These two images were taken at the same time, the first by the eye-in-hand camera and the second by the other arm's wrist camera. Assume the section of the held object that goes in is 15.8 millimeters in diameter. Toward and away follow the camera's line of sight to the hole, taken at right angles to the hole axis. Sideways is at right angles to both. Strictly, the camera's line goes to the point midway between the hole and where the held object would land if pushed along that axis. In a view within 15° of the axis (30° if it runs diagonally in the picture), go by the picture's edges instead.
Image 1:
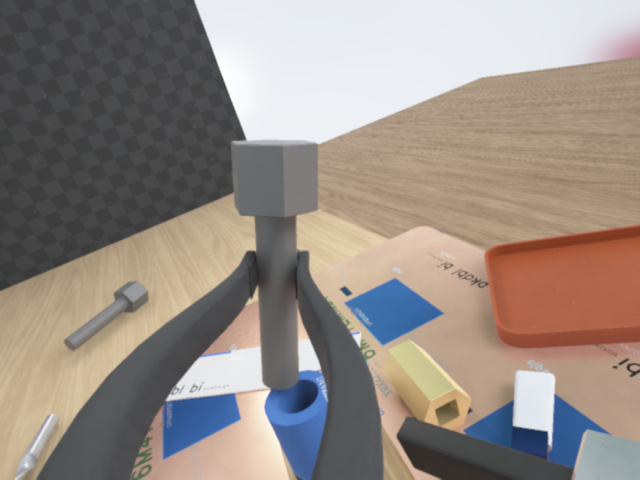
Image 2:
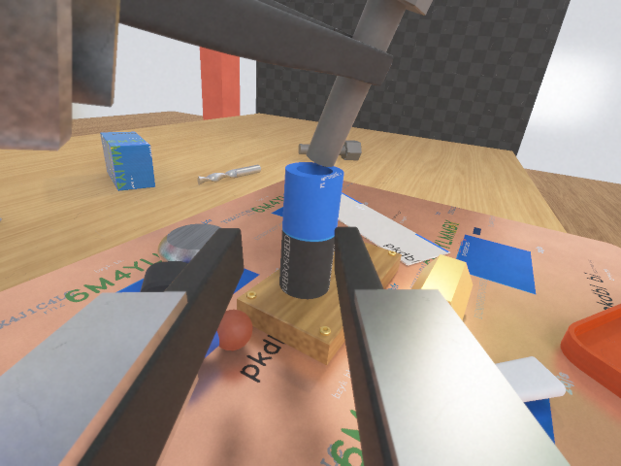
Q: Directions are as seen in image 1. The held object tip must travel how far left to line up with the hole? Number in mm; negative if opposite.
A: -3

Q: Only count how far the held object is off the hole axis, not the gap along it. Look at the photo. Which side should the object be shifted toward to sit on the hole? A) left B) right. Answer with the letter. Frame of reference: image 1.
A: B

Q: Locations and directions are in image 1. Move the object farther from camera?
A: No

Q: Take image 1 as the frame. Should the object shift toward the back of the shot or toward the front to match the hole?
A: Toward the front

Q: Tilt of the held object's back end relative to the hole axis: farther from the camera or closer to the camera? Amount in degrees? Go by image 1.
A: farther, 1°
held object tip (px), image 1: (280, 378)
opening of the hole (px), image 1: (297, 395)
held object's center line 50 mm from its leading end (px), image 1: (277, 268)
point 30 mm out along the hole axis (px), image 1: (272, 338)
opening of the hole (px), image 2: (314, 169)
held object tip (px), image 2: (320, 159)
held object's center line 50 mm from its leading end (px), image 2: (362, 59)
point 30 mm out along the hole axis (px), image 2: (320, 105)
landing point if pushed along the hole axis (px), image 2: (319, 164)
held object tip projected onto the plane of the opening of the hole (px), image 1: (282, 382)

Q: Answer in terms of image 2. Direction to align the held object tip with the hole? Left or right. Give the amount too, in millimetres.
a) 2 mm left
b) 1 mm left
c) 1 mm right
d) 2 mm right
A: a

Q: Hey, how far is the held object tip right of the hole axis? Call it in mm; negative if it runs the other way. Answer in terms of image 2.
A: 2
